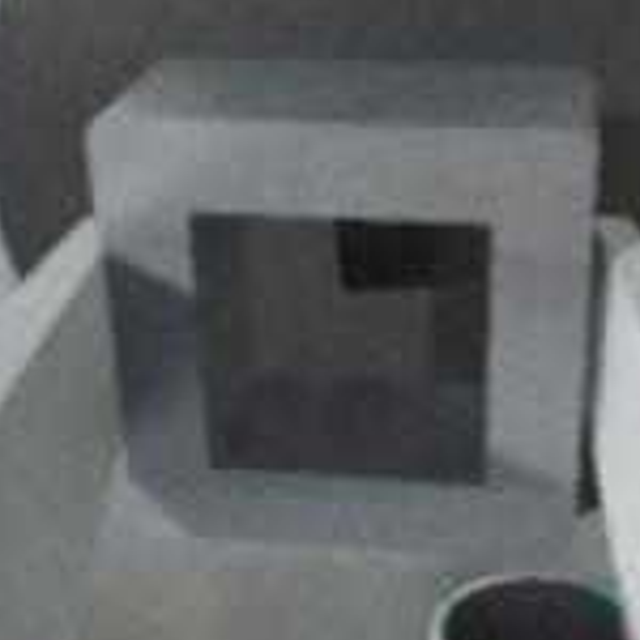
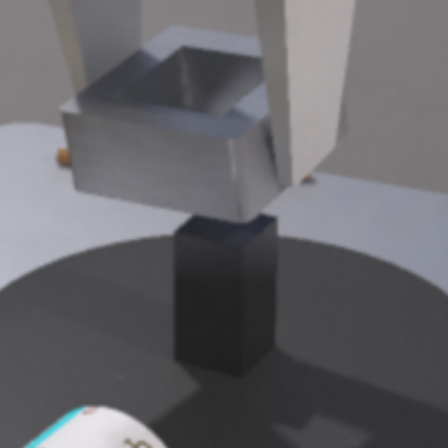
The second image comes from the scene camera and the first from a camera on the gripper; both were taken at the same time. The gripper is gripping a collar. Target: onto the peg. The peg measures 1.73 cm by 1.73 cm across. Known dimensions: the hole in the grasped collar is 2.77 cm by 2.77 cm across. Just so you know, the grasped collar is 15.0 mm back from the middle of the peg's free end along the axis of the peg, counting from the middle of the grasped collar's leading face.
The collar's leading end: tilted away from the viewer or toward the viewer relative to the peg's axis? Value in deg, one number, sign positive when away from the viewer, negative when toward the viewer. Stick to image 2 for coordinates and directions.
2
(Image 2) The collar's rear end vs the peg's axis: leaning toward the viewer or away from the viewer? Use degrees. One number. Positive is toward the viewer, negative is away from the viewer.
2
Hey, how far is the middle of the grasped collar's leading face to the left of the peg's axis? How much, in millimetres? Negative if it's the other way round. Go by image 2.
3.1
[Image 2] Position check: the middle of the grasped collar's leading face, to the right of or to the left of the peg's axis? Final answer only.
Left
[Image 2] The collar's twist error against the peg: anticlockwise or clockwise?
The twist error is clockwise.
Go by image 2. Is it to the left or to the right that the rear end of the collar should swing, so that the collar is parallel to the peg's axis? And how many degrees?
7° right
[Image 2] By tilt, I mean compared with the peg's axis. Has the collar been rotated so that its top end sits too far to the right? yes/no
no
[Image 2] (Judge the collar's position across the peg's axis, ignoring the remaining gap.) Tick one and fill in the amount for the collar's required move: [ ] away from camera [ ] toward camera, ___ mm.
Toward camera, 1.0 mm
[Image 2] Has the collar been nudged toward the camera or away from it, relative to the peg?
Away from it
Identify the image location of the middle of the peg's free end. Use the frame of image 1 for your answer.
x=406, y=219
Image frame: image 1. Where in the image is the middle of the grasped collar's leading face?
x=373, y=267
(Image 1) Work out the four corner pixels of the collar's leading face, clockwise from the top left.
x=150, y=56, x=596, y=68, x=573, y=457, x=186, y=433
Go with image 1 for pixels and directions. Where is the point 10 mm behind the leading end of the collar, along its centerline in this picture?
x=358, y=308
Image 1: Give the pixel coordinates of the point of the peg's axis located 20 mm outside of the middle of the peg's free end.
x=400, y=276
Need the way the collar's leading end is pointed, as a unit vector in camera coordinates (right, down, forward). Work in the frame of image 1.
[0.13, -0.43, 0.89]
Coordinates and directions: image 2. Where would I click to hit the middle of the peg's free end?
x=226, y=223
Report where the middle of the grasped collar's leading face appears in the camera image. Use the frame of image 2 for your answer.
x=213, y=160
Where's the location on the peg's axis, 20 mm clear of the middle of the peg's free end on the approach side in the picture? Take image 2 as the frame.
x=227, y=142
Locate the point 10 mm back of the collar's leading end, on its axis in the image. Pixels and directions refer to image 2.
x=207, y=119
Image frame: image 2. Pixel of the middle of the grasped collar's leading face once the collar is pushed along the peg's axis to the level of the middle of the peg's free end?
x=212, y=221
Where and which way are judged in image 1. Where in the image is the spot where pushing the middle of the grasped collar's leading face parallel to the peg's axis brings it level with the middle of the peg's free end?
x=380, y=225
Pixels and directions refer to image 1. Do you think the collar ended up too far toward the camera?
No
